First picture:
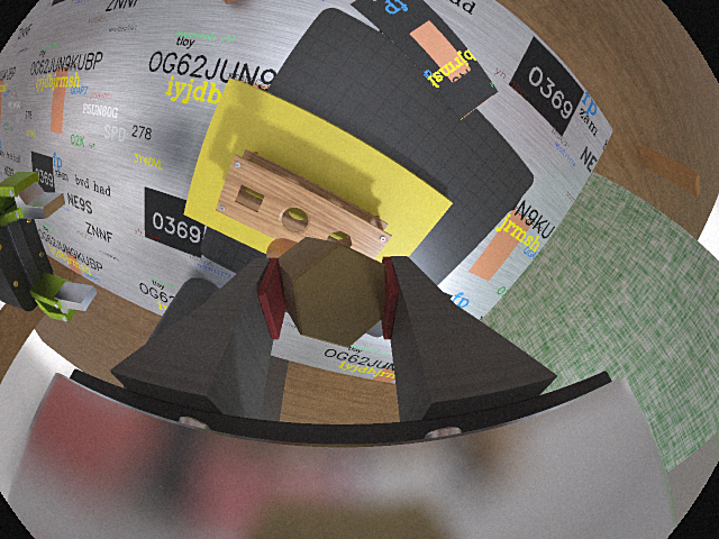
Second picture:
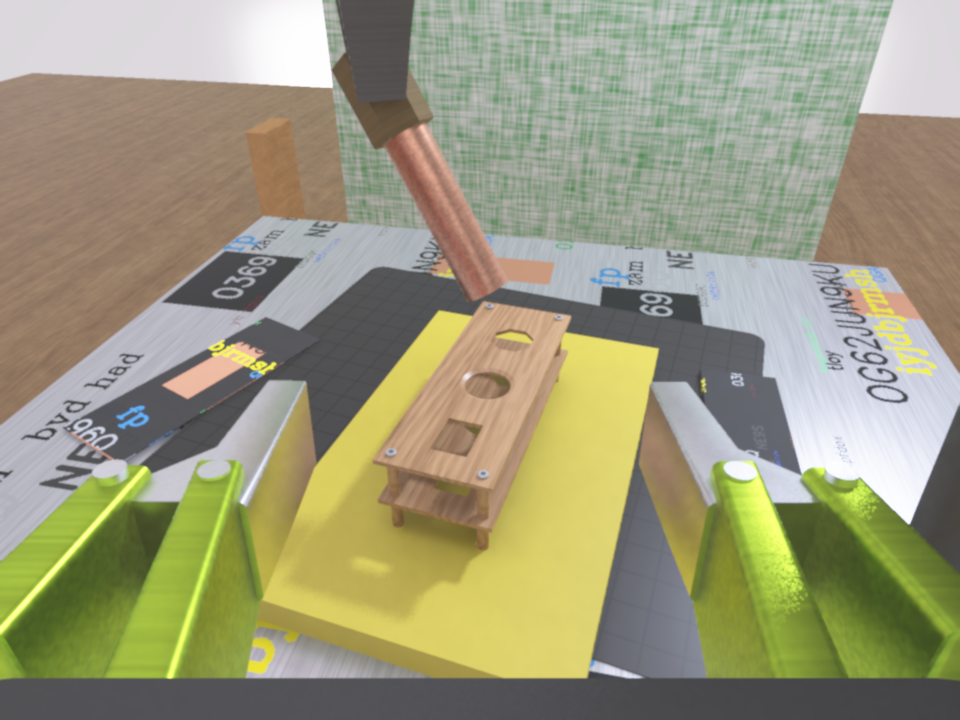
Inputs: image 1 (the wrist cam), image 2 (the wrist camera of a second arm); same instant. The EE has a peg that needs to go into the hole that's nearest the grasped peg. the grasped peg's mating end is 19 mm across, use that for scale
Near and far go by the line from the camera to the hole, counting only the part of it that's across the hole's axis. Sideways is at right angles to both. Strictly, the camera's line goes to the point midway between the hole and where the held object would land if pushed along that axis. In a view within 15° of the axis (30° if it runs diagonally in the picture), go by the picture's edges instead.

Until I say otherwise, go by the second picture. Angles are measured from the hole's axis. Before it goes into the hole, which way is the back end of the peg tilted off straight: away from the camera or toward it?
The back end is tilted 19° away from the camera.

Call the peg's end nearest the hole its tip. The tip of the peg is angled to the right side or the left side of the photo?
It is angled to the right side.

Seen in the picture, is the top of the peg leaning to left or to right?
left

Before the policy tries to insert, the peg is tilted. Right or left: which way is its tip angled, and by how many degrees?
Right, 28 degrees
